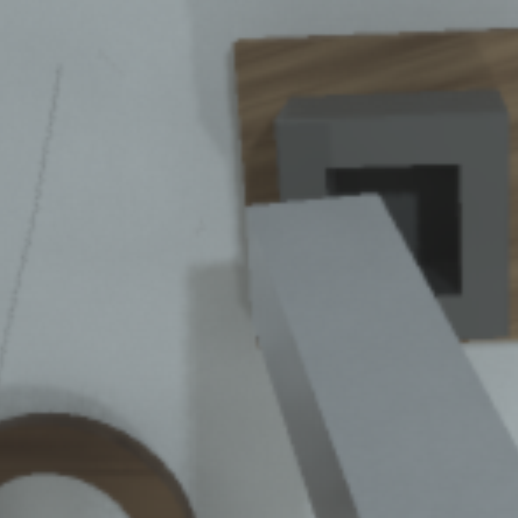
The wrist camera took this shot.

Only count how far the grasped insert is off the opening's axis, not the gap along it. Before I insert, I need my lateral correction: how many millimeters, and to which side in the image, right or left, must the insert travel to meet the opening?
9.6 mm, right
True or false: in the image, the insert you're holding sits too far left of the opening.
True
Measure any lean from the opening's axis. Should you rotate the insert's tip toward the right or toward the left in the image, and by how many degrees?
Toward the right, 15°
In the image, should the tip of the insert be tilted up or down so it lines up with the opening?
down
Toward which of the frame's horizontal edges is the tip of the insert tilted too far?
Toward the top edge
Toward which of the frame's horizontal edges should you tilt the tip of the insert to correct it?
Toward the bottom edge
